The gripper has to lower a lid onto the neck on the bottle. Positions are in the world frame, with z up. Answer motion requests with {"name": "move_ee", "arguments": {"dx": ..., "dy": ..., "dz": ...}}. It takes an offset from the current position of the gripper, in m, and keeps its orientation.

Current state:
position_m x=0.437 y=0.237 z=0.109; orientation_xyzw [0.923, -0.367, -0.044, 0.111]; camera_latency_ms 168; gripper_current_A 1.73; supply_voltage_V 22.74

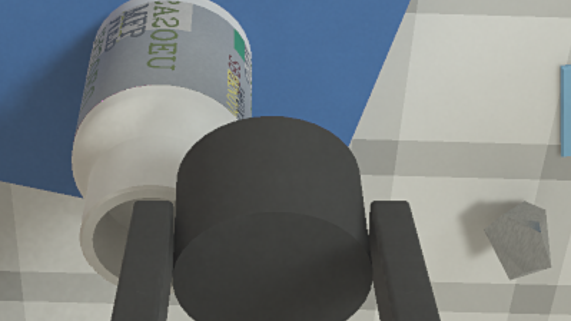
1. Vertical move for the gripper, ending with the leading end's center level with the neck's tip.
{"name": "move_ee", "arguments": {"dx": 0.000, "dy": 0.000, "dz": -0.002}}

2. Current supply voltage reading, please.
22.74 V

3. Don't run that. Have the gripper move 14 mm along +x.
{"name": "move_ee", "arguments": {"dx": 0.014, "dy": 0.000, "dz": 0.000}}
